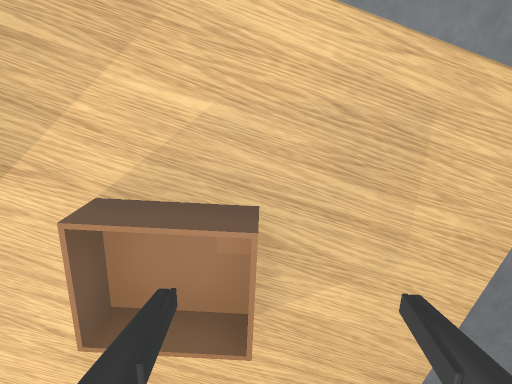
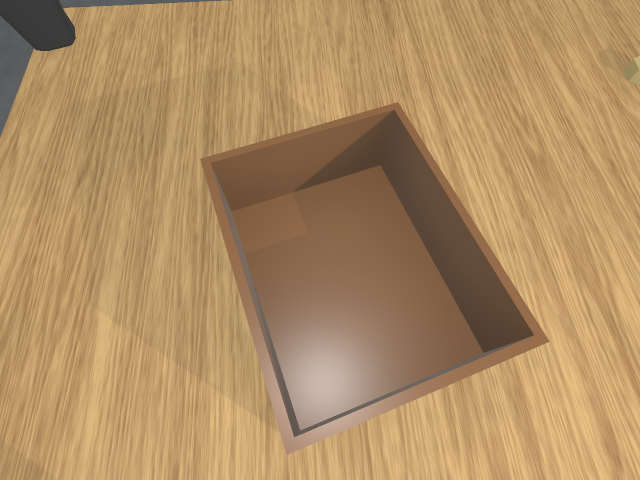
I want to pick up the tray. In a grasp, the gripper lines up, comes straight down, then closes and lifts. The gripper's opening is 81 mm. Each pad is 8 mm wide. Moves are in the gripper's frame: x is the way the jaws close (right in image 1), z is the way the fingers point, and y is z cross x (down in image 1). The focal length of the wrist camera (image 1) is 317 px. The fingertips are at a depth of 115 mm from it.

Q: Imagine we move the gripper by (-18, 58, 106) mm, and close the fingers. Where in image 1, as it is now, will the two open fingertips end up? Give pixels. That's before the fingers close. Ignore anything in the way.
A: (195, 273) and (304, 275)

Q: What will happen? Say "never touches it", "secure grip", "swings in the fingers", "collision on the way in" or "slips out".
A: secure grip

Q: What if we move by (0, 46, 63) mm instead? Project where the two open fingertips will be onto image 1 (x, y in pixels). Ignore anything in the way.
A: (209, 295) and (344, 298)

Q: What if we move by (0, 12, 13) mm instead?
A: (187, 302) and (382, 307)

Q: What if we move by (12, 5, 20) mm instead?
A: (217, 278) and (407, 282)

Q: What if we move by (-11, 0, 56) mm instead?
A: (183, 230) and (335, 233)

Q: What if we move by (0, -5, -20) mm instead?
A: (159, 323) and (429, 330)

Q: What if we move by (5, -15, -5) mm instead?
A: (184, 269) and (428, 275)

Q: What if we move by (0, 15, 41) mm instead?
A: (200, 270) and (361, 273)
